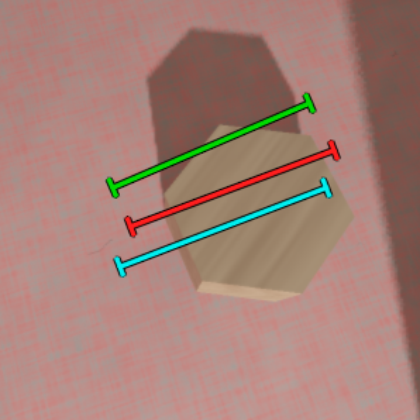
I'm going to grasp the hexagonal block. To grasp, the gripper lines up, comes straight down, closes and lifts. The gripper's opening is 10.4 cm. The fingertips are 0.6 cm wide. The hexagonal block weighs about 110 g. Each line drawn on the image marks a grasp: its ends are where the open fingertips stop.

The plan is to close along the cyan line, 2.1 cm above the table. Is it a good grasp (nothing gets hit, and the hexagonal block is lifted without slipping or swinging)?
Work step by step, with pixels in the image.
Open fingertips: (119, 266) and (326, 187)
Way in: clear.
The fingers overlap it by 2.3 cm from their tips.
Width at the pads: 6.7 cm
Once gripped, the pads press on it head-on.
Weight: about 110 g
Center of mass: (249, 219), 0.1 cm horizontally from the middle of where it's gripped
The pads can hold that.
Answer: Yes
